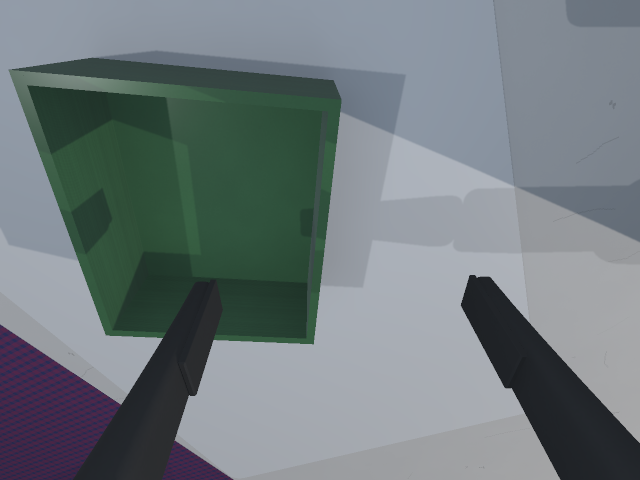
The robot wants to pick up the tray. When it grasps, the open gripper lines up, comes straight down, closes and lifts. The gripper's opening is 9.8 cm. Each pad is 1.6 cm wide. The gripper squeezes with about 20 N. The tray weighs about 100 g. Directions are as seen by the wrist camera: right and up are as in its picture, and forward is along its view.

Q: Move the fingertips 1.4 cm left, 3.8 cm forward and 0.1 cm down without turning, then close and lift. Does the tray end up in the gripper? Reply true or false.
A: true
